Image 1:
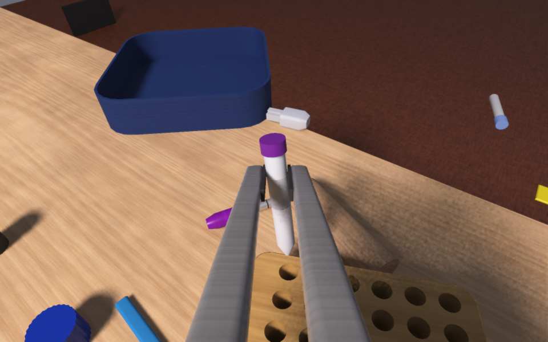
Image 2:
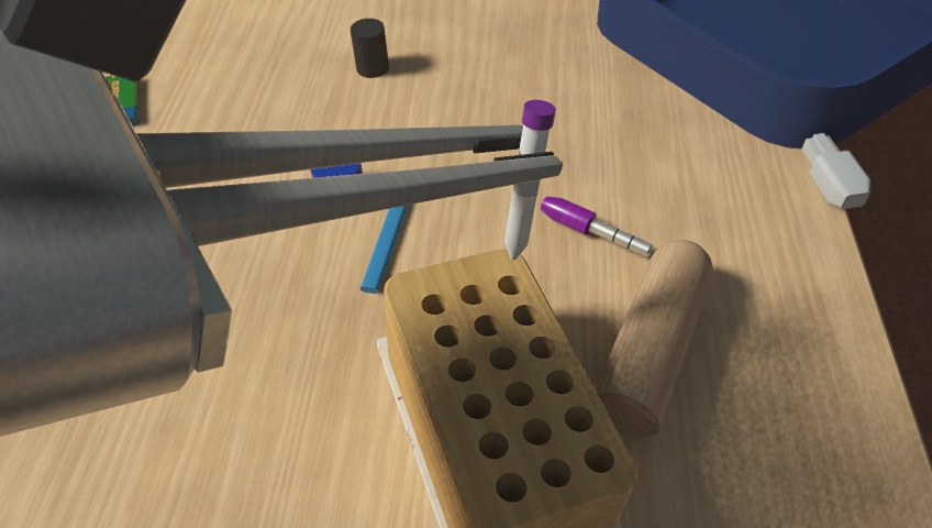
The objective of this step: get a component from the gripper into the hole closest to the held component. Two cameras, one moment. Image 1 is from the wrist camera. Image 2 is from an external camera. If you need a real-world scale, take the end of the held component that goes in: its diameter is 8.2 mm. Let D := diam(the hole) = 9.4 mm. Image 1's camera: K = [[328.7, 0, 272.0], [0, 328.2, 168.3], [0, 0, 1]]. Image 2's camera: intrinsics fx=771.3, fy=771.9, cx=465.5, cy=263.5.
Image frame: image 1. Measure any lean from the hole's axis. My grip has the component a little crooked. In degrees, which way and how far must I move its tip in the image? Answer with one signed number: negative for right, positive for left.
6°

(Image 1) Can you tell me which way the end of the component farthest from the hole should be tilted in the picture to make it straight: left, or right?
Right

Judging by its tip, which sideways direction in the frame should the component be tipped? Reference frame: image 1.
Left

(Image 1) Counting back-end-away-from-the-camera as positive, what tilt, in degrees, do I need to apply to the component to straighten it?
-7 degrees

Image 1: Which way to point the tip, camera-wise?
Away from the camera.
